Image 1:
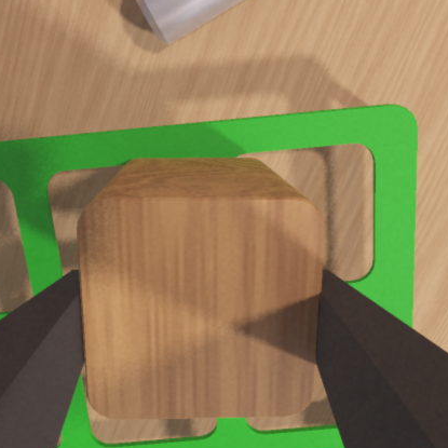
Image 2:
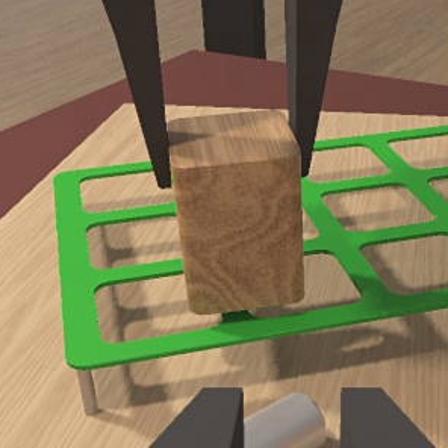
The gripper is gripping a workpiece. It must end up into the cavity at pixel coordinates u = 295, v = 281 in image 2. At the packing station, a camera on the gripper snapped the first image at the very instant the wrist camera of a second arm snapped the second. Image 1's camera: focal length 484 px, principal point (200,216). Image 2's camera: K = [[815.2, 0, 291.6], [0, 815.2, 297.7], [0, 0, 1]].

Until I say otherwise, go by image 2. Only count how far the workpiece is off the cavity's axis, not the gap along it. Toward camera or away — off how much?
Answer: 6.8 mm toward the camera.
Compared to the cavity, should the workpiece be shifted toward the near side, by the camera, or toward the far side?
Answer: Toward the far side, 6.8 mm.
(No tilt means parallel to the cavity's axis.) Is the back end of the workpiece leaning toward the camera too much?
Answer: Yes
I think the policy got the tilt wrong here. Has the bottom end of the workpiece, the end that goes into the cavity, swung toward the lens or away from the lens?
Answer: away
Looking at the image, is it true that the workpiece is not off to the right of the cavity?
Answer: Yes
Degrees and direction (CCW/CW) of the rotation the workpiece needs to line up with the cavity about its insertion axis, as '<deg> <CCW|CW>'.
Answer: 5 CCW
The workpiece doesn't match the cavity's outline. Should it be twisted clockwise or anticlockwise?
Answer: anticlockwise
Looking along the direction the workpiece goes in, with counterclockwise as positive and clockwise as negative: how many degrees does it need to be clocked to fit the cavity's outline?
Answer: 5°
